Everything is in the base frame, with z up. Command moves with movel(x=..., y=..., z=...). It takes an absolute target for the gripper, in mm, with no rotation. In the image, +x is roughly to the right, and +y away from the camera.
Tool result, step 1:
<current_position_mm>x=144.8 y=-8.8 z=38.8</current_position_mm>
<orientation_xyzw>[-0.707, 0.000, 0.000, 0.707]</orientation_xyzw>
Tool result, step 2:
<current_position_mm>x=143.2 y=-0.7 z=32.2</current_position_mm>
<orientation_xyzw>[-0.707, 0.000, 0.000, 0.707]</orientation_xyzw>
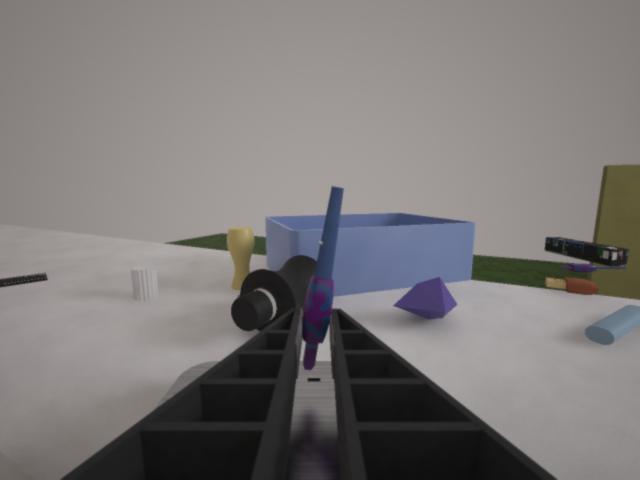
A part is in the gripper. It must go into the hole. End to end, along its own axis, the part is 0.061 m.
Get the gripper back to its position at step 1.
movel(x=144.8, y=-8.8, z=38.8)
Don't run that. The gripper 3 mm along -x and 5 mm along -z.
movel(x=140.2, y=-0.7, z=27.2)
